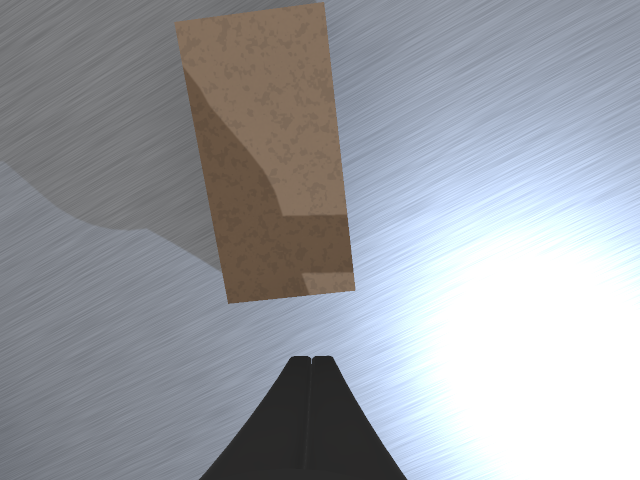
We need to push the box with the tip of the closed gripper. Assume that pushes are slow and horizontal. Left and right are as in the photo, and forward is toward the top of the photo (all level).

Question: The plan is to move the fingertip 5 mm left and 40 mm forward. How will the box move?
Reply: It slides along with almost no turn.

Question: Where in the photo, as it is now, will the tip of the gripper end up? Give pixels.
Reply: (293, 250)

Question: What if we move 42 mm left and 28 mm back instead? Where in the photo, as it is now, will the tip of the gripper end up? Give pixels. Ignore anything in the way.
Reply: (189, 434)

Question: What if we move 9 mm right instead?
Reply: (339, 365)
